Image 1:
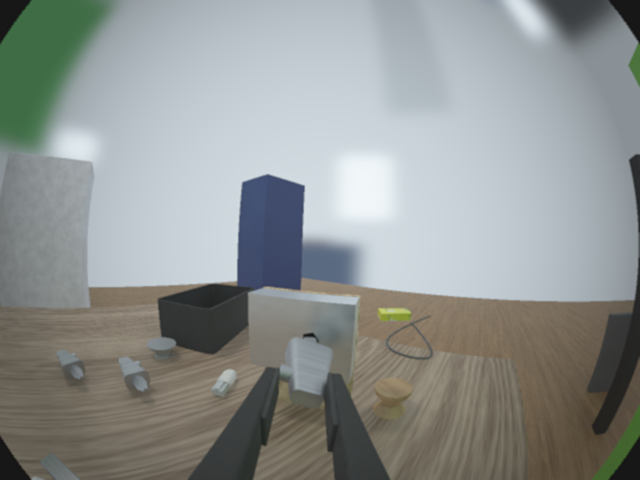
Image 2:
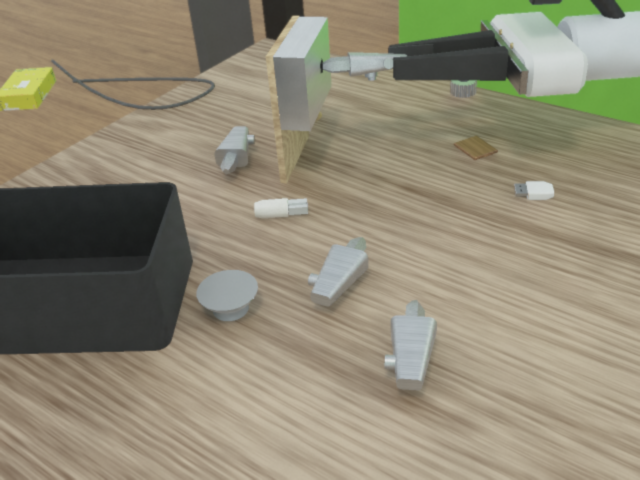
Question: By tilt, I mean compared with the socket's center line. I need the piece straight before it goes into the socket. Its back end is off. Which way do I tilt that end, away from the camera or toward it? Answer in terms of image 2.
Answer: Toward the camera.
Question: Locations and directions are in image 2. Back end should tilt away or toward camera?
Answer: toward
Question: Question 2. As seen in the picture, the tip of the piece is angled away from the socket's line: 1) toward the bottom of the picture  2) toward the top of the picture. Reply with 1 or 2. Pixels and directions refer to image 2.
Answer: 1
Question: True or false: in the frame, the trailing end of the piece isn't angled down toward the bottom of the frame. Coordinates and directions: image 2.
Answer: True
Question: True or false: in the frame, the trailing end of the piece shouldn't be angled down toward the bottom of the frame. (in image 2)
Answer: False
